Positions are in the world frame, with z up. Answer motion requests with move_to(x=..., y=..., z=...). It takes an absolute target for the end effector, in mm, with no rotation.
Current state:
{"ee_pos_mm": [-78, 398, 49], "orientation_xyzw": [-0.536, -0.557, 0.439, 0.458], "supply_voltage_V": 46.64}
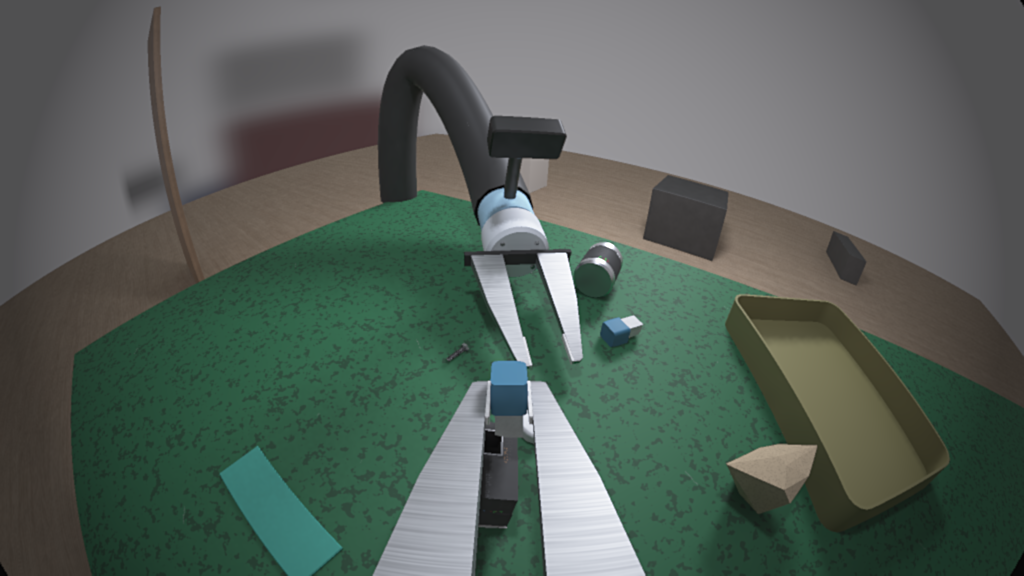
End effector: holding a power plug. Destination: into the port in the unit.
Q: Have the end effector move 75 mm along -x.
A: move_to(x=-153, y=398, z=49)
